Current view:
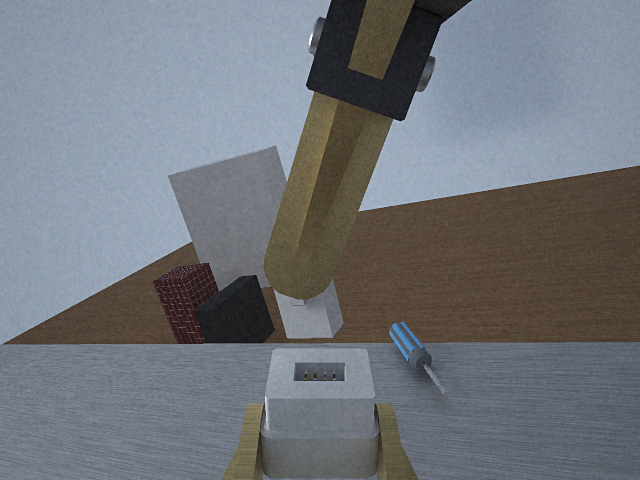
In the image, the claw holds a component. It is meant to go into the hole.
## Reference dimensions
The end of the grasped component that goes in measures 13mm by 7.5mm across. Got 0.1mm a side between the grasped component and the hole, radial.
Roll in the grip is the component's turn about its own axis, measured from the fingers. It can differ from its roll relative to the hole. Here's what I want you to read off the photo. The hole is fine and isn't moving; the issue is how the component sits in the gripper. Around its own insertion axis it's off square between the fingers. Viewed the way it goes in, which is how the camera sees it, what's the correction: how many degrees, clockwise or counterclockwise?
19 degrees counterclockwise

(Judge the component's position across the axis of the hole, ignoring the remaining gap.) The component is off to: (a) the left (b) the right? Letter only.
a

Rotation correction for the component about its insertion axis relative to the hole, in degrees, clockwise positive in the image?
-24

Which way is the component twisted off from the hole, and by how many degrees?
Clockwise, 24°

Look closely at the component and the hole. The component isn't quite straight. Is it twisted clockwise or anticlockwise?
clockwise

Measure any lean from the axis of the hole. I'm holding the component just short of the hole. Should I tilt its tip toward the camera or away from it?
Away from the camera.

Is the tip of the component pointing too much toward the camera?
Yes

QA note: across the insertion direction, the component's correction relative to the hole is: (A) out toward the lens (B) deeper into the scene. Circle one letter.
A

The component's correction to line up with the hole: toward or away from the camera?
Toward

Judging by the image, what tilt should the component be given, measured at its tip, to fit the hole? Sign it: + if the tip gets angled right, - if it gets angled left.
-13°

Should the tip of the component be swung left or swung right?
It should be swung left.

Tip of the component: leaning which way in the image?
Right
